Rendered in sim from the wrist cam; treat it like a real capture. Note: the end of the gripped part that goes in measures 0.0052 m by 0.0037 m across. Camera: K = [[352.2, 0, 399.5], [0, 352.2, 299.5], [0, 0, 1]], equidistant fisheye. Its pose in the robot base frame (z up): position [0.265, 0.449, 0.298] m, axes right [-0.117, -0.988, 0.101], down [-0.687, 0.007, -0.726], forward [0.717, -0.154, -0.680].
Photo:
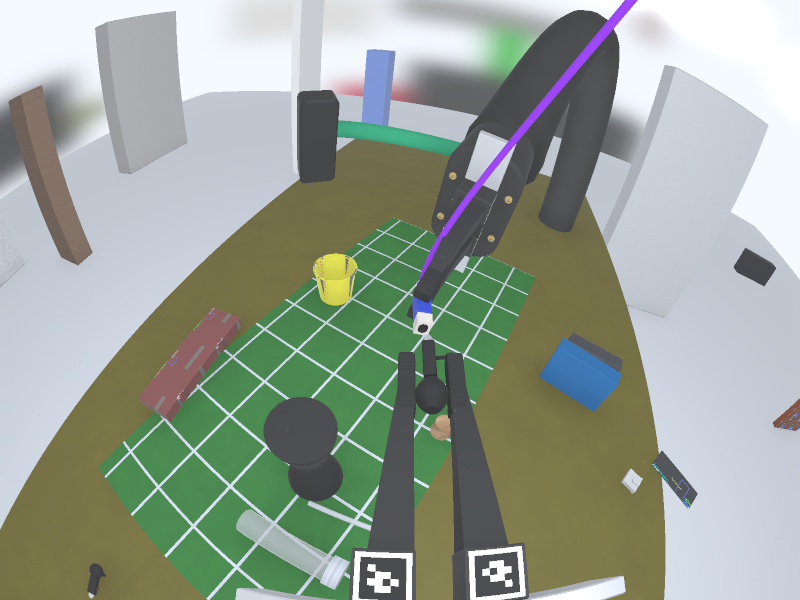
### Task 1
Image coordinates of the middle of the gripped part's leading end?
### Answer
[428, 337]
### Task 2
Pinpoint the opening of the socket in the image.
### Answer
[422, 328]
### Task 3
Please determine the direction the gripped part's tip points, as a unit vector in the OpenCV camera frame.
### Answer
[0.00, -0.70, 0.72]
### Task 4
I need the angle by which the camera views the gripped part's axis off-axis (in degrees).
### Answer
50°
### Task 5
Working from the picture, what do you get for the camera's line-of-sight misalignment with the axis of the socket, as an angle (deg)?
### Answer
49°
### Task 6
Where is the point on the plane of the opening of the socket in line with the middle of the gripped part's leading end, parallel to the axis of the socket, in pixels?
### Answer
[427, 317]
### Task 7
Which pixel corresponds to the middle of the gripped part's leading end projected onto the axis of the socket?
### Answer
[423, 348]
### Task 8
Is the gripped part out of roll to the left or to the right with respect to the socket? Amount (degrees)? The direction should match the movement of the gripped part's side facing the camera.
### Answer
Can't tell exactly from this view: somewhere between 44° left and 13° left. I'd look again from closer, or from another side.
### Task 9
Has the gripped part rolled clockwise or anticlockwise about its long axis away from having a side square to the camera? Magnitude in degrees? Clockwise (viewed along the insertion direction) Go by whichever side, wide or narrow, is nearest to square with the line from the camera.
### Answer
Can't tell exactly from this view: probably between 8° clockwise and 23° anticlockwise. A closer look or another angle would help.
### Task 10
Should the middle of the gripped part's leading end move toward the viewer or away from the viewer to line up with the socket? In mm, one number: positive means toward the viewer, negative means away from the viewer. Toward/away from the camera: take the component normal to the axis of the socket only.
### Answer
-7.4
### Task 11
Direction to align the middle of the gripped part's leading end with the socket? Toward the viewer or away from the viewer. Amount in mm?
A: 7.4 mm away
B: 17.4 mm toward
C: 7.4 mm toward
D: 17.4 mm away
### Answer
A
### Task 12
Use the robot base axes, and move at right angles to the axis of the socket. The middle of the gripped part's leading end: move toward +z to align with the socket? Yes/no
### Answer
no
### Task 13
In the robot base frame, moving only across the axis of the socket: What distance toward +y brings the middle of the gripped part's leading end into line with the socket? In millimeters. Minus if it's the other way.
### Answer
0.6
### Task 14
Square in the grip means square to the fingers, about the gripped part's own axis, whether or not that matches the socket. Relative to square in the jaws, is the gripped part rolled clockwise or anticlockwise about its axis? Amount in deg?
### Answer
Hard to tell from this view: probably between 12° clockwise and 19° anticlockwise. I'd look again from closer, or from another side.
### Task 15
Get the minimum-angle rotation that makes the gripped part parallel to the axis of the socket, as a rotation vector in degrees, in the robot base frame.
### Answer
[0, 0, -1]
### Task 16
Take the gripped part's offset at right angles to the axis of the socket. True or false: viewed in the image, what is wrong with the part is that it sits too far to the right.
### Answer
True
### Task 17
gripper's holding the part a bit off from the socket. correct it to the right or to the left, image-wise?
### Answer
to the left
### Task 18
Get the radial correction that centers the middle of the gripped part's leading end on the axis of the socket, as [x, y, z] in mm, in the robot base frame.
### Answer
[0.2, 0.6, -7.7]
